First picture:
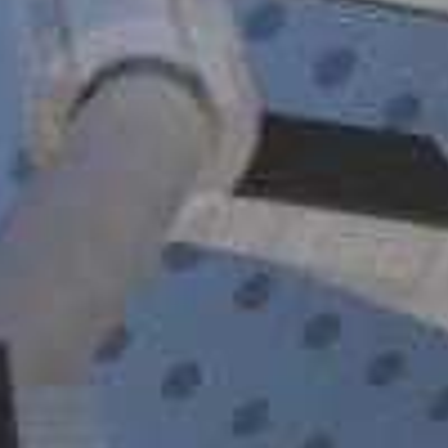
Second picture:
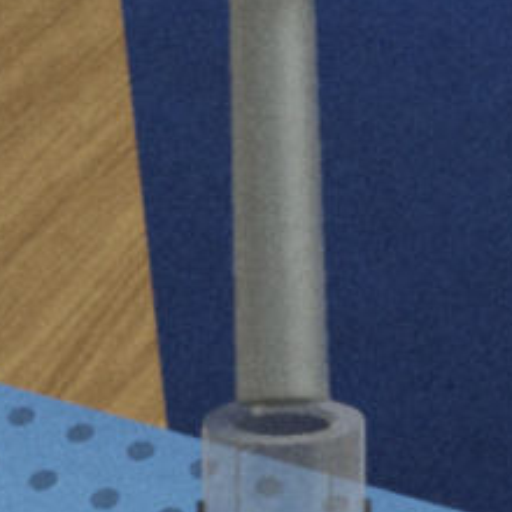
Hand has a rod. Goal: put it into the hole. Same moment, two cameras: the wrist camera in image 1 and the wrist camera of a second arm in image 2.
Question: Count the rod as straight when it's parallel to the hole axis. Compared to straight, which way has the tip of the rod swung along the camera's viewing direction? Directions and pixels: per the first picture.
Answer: Away from the camera
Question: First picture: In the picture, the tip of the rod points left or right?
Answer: right
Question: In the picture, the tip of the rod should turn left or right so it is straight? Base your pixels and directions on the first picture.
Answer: left
